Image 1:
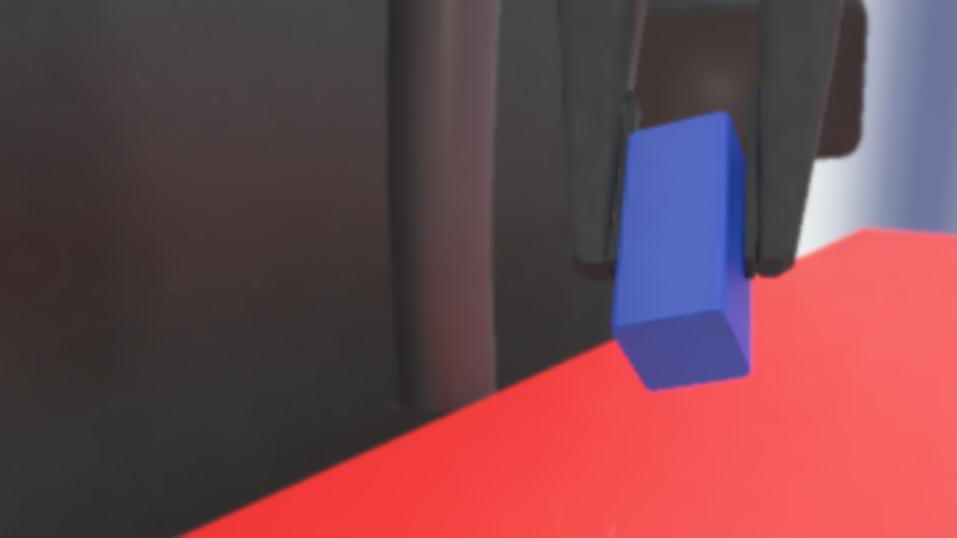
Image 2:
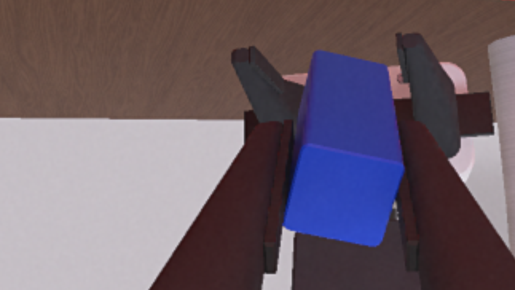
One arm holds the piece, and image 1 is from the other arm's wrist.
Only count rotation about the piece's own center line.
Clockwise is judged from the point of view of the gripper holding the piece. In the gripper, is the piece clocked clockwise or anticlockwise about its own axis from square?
Clockwise
